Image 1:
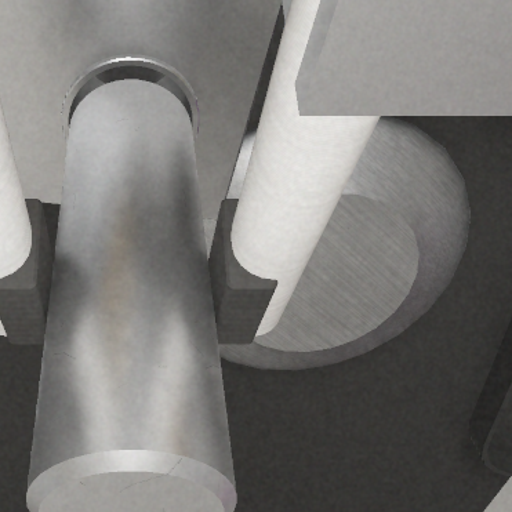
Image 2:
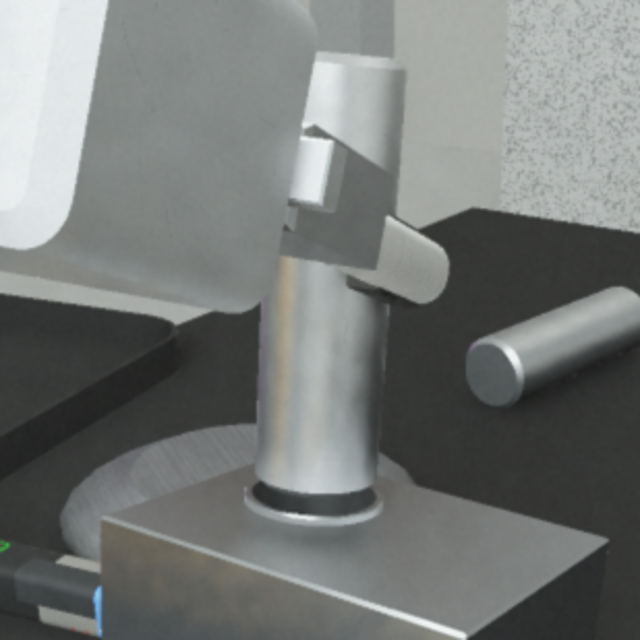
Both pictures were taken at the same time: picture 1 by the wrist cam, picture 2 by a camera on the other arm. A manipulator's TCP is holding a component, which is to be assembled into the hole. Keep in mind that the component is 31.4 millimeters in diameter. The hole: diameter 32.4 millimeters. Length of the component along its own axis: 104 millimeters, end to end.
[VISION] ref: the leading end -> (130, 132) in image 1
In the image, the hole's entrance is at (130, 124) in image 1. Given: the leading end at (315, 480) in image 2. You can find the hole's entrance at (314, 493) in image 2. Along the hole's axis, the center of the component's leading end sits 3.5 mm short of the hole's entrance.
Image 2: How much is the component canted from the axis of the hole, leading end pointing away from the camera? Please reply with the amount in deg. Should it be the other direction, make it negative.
0
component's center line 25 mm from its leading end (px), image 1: (130, 191)
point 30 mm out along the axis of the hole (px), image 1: (131, 195)
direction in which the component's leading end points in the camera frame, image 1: [0.00, -0.73, 0.68]
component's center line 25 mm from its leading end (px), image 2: (320, 387)
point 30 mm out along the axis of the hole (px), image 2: (320, 381)
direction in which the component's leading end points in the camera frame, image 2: [-0.09, 0.93, 0.35]
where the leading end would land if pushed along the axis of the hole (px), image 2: (314, 493)
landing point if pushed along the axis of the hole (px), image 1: (130, 125)
